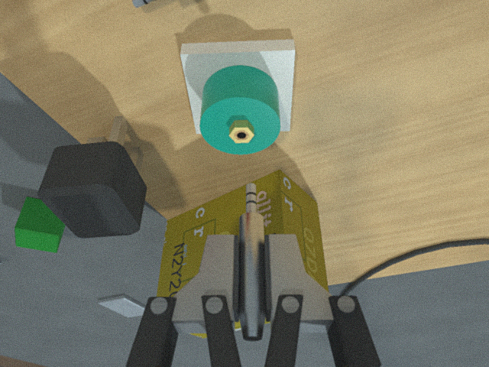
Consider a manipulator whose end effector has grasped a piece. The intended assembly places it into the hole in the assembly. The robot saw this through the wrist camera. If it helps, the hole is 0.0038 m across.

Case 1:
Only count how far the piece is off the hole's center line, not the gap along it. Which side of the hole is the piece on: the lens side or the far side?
the far side
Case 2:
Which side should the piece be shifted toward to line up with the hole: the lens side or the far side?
the lens side
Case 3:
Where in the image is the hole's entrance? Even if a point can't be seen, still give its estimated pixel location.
[241, 135]
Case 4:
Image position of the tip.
[250, 184]
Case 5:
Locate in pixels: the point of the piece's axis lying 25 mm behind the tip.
[251, 248]
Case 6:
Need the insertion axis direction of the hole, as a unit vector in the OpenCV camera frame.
[0.00, -0.80, 0.59]
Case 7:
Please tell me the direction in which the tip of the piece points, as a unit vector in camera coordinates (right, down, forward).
[0.00, -0.81, 0.59]
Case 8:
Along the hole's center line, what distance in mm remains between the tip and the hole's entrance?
23 mm
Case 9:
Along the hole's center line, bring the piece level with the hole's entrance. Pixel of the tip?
[250, 137]
